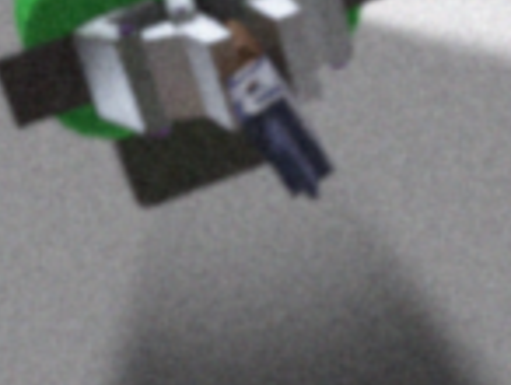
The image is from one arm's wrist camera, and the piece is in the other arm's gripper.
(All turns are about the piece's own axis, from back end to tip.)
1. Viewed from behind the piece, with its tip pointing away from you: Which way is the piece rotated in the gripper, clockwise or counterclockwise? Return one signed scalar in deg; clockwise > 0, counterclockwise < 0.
17
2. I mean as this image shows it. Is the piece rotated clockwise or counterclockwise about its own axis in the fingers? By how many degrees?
17 deg counterclockwise
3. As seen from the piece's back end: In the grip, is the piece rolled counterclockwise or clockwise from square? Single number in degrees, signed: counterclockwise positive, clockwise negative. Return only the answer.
-17
